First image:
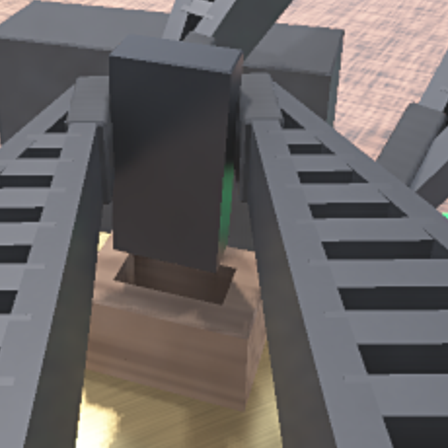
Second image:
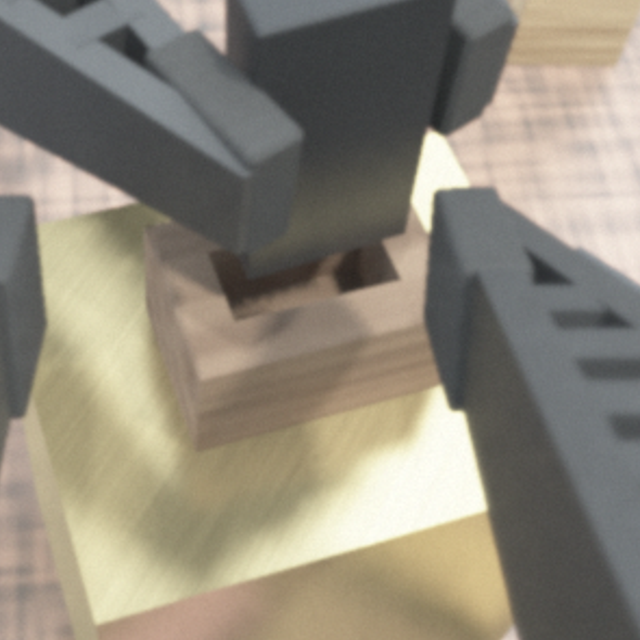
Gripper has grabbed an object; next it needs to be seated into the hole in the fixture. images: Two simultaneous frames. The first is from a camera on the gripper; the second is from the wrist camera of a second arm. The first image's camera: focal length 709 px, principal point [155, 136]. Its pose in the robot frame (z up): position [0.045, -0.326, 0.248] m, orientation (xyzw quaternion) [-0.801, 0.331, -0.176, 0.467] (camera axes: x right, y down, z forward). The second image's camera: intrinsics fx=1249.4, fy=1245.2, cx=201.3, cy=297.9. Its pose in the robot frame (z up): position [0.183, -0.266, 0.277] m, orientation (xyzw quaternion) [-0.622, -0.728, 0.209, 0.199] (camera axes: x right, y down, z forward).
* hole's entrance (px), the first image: [175, 274]
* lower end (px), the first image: [170, 247]
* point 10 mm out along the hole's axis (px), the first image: [174, 224]
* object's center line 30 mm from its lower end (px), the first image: [176, 76]
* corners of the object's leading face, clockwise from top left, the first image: [129, 223], [227, 244], [216, 274], [113, 251]
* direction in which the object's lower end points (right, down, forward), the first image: [-0.01, 0.86, 0.51]
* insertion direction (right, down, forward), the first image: [0.03, 0.86, 0.50]
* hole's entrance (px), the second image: [303, 266]
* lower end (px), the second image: [313, 229]
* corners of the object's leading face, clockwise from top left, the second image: [222, 223], [375, 180], [404, 235], [248, 281]
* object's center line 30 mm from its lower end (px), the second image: [338, 11]
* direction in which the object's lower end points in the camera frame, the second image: [0.01, 0.54, 0.84]
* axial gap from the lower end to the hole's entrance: 6 mm
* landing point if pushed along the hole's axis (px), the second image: [307, 261]
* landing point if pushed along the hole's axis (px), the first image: [171, 275]
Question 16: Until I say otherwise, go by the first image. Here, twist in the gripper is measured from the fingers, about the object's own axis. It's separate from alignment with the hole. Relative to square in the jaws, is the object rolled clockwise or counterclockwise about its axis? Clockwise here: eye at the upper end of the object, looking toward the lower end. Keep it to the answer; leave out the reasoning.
clockwise
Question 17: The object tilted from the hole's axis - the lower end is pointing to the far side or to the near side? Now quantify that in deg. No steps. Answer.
far side, 1°
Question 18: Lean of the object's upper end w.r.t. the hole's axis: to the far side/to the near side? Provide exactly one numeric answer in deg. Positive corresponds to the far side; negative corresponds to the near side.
-1
